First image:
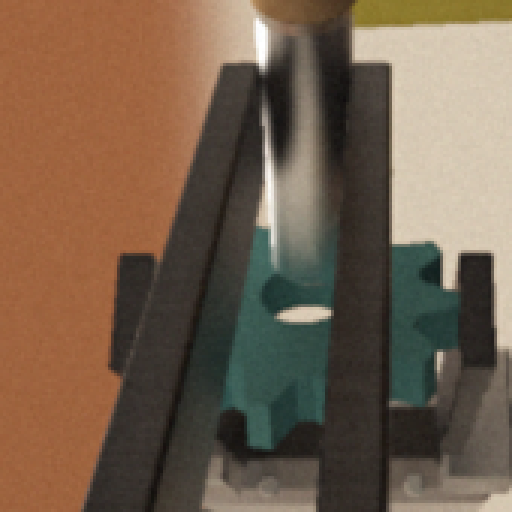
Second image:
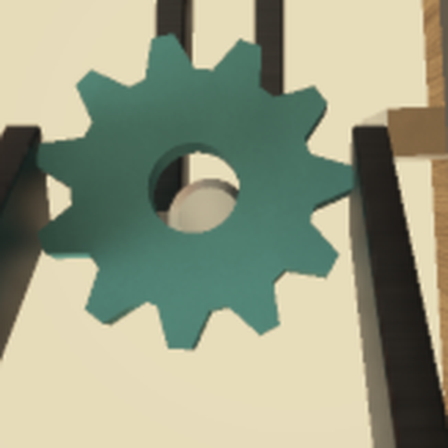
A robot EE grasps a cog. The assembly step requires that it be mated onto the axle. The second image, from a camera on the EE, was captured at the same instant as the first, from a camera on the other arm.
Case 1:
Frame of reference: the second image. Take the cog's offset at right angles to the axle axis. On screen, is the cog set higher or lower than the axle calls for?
higher
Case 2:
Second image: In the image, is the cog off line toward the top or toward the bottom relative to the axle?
Toward the top
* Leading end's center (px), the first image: [304, 293]
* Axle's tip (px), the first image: [316, 266]
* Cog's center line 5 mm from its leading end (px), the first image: [305, 319]
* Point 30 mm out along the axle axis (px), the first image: [323, 416]
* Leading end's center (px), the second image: [197, 195]
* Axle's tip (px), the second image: [209, 218]
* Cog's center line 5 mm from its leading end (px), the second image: [194, 190]
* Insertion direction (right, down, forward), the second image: [-0.02, 0.17, 0.99]
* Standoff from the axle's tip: 2.4 mm
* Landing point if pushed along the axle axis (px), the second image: [198, 198]
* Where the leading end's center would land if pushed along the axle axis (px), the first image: [303, 279]
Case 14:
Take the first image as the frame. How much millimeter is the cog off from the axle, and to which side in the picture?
1.9 mm to the left
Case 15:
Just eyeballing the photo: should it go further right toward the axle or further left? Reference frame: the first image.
It should go further right.
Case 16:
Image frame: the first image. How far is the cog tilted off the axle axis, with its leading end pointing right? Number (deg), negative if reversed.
0
